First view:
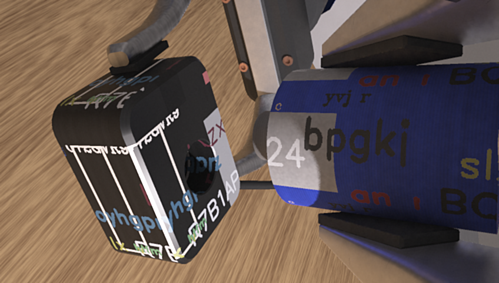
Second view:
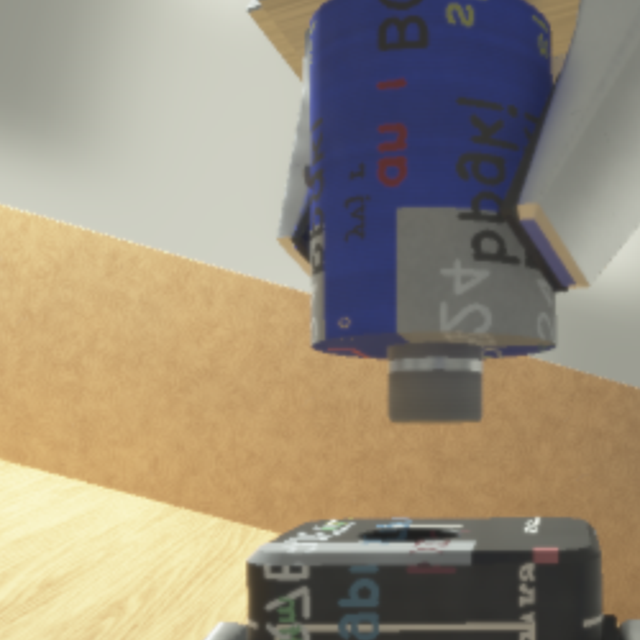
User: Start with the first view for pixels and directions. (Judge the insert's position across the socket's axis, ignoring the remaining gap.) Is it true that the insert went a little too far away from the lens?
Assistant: Yes
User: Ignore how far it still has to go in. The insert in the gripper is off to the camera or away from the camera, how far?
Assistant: Away from the camera, 3.9 mm.
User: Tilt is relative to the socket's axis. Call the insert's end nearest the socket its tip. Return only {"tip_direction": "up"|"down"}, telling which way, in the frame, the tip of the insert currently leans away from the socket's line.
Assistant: {"tip_direction": "up"}
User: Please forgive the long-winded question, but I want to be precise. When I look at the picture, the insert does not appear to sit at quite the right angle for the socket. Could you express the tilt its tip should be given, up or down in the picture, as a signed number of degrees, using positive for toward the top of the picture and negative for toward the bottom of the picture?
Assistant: -3°
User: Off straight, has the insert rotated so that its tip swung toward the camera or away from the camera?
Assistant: Away from the camera
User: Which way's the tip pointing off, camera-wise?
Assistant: Away from the camera.
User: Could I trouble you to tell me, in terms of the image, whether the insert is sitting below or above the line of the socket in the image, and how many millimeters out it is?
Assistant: Above, 8.1 mm
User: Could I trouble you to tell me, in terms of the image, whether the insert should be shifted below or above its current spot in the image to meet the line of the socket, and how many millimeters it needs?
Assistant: Below, 8.1 mm
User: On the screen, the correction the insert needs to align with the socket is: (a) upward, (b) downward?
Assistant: (b) downward
